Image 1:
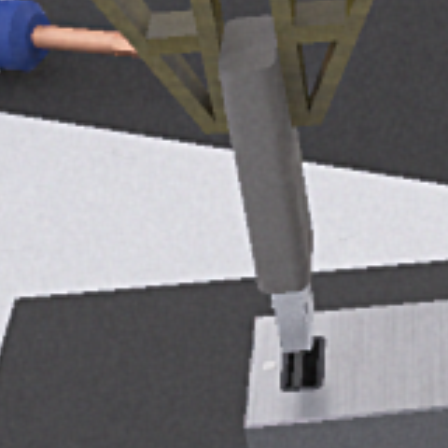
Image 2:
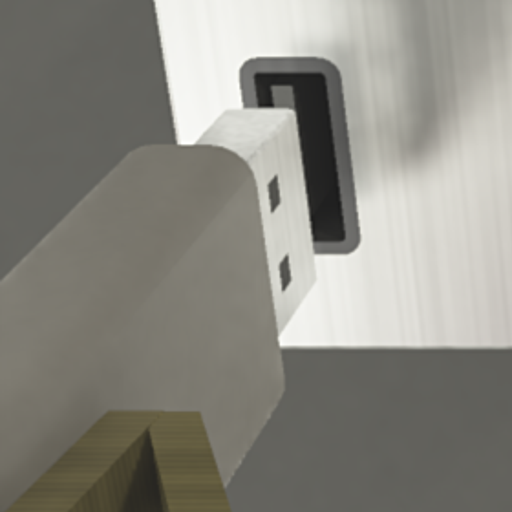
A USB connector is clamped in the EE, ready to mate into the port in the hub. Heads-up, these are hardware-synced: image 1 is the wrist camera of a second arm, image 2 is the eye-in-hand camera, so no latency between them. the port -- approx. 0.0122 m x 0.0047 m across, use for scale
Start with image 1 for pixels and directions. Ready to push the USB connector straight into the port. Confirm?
Yes. It's lined up and straight, so push it straight in.

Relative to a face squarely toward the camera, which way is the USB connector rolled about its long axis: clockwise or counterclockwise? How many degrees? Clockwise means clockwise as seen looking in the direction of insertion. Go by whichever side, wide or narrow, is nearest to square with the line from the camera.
8 degrees clockwise
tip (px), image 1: [298, 329]
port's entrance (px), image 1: [303, 363]
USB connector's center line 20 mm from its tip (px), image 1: [279, 218]
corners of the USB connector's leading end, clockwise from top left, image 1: [284, 309], [314, 306], [311, 350], [281, 353]
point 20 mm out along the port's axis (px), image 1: [285, 254]
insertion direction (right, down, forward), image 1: [0.04, 0.83, 0.56]
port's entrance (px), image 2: [300, 158]
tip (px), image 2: [272, 196]
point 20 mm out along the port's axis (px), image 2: [196, 293]
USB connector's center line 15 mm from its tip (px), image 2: [188, 302]
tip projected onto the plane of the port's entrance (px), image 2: [301, 157]
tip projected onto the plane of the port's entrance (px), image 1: [303, 363]

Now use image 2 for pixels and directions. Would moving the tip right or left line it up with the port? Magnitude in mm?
0 mm
